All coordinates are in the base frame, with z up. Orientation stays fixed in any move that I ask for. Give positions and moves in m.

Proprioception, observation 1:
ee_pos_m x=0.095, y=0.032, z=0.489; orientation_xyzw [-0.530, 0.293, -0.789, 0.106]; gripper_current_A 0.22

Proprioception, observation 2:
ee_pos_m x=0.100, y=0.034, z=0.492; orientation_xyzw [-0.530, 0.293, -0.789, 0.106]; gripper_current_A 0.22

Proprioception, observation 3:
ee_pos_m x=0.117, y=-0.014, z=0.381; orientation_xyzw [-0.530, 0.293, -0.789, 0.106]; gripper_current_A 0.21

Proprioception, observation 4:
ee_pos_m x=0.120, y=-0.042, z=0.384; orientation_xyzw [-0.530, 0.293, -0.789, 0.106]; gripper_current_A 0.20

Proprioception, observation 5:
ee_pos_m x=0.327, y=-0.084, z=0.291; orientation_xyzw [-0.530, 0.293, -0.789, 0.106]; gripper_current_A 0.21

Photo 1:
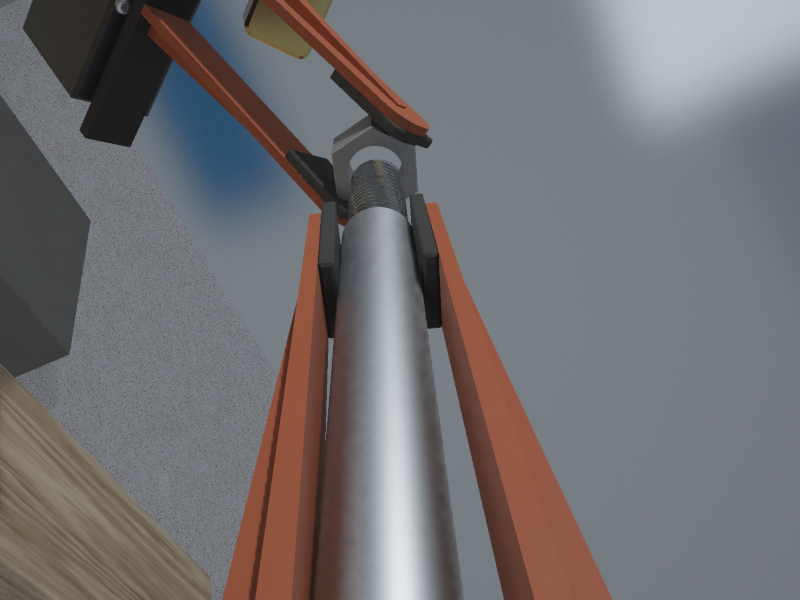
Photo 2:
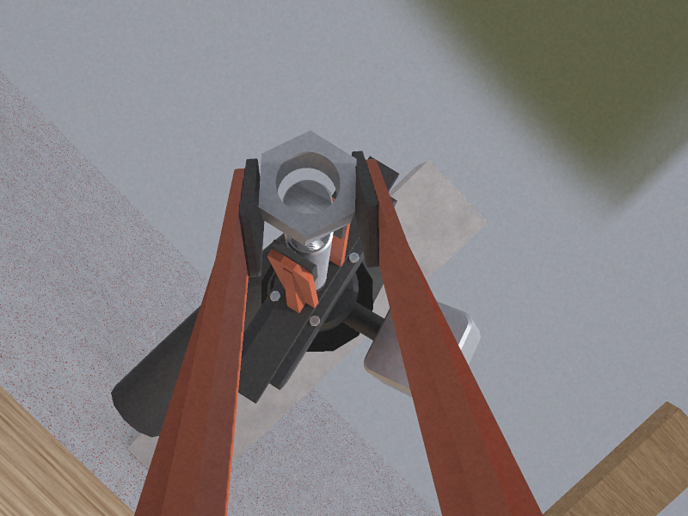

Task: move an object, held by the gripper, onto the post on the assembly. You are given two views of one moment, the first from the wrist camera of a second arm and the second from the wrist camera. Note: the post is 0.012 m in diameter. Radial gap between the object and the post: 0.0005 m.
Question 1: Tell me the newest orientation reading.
[-0.530, 0.293, -0.789, 0.106]
